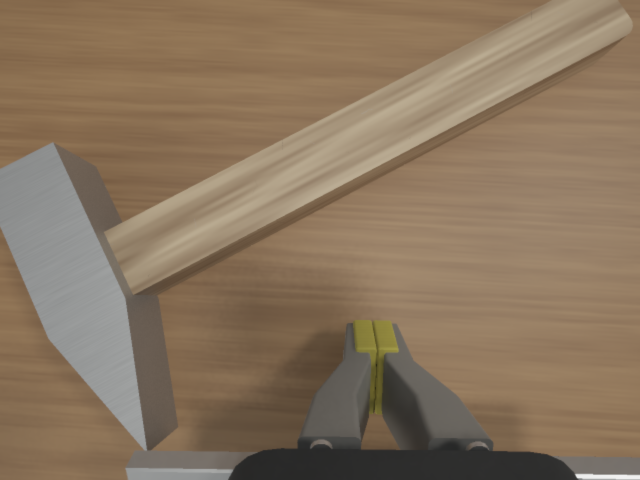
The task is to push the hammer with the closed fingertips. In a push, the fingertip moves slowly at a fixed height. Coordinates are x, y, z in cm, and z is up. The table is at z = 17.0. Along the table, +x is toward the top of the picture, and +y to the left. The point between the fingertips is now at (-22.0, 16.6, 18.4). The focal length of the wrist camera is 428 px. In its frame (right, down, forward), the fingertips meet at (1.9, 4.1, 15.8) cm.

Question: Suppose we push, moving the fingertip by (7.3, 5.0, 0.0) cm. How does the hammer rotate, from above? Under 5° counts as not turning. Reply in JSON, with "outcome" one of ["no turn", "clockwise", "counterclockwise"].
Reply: {"outcome": "counterclockwise"}

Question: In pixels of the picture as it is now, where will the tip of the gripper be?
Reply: (241, 160)

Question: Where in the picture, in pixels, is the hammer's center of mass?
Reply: (122, 257)
